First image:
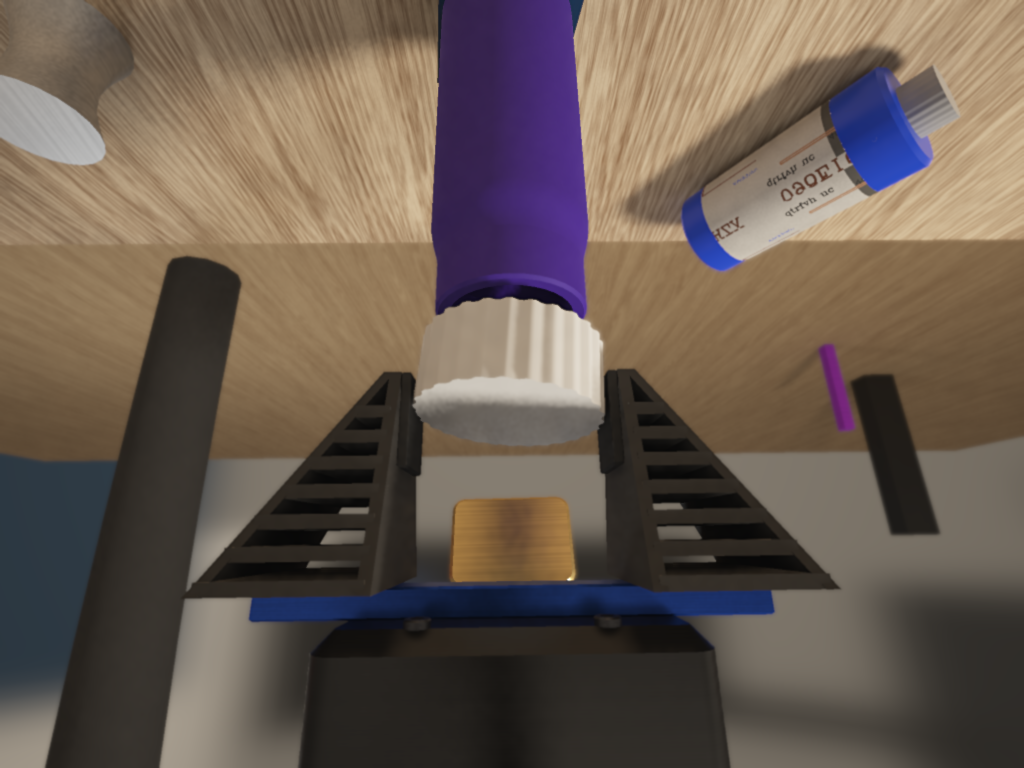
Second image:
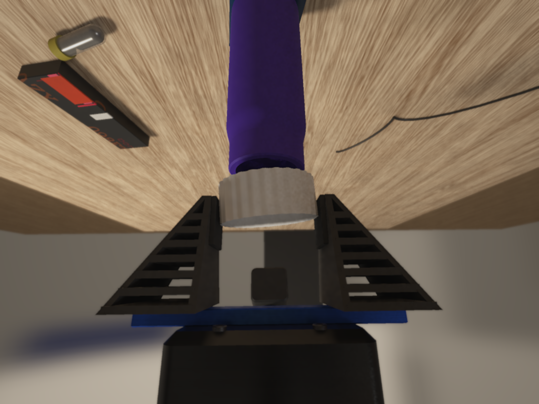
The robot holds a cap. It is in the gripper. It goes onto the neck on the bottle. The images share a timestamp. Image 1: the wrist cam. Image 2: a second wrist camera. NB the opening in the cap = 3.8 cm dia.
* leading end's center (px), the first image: (512, 349)
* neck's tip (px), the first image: (511, 317)
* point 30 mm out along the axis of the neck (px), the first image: (512, 439)
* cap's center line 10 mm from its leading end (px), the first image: (510, 386)
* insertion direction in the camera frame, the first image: [-0.01, -0.95, 0.33]
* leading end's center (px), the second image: (266, 183)
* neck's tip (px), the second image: (266, 172)
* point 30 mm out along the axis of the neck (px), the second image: (267, 234)
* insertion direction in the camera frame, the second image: [-0.01, -0.96, 0.29]
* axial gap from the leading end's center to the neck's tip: 7.1 mm
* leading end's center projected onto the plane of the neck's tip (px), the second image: (265, 169)
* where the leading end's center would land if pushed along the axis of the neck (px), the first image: (512, 323)

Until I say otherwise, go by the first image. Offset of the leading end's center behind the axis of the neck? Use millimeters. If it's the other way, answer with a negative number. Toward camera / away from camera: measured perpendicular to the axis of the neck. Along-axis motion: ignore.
3.2

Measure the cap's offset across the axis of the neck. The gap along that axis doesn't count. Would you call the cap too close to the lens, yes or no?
No

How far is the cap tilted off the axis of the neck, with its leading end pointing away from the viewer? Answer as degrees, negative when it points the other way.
6
